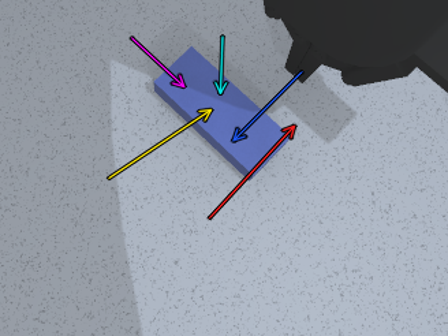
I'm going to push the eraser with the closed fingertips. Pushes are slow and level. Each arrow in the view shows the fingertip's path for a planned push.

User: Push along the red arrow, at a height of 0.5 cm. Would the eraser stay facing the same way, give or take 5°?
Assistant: No.
